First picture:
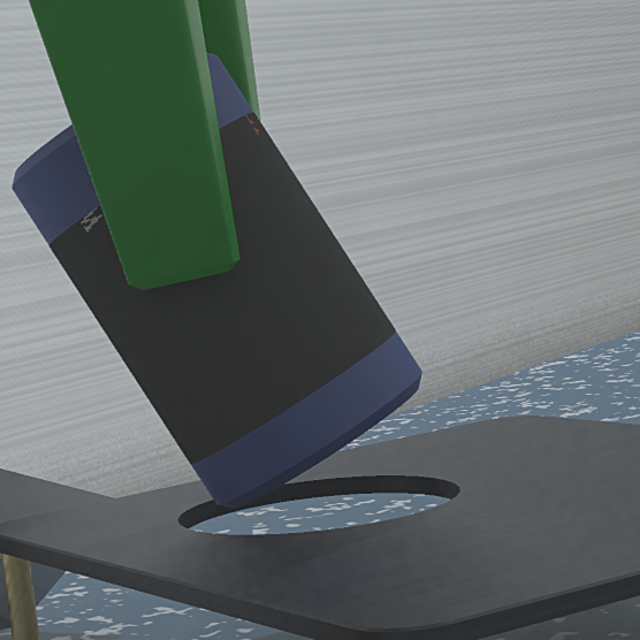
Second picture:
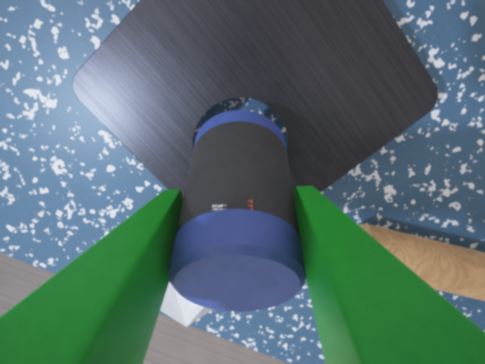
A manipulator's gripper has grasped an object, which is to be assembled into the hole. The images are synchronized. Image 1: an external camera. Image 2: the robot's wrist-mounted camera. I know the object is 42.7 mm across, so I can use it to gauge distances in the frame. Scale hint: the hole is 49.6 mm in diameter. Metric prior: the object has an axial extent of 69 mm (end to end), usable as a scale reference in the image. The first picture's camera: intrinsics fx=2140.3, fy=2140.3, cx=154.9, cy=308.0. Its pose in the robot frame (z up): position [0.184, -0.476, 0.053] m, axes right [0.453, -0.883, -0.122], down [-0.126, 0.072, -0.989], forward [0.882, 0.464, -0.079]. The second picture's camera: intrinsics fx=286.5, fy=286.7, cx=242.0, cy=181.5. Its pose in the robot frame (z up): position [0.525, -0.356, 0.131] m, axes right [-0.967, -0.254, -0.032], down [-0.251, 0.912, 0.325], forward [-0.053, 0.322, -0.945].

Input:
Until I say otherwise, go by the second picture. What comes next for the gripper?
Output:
Tilt the object's tail end 26 deg toward the top of the picture, pivoting on its leading end. Then push it straight in.
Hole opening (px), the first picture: (318, 503)
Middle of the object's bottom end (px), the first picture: (325, 446)
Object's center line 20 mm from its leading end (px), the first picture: (262, 350)
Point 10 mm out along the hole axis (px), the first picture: (311, 447)
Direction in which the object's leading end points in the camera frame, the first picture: [0.54, 0.84, -0.01]
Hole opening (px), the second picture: (240, 147)
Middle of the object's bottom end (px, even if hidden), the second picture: (240, 147)
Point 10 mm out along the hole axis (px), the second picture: (239, 152)
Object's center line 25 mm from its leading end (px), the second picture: (239, 184)
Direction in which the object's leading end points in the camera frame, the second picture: [0.01, -0.71, 0.70]
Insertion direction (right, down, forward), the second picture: [0.03, -0.32, 0.95]
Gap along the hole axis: 9.9 mm
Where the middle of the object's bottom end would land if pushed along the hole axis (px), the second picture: (240, 143)
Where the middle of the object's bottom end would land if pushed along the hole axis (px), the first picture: (331, 502)
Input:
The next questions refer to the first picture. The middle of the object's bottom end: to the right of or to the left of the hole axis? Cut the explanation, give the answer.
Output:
Right
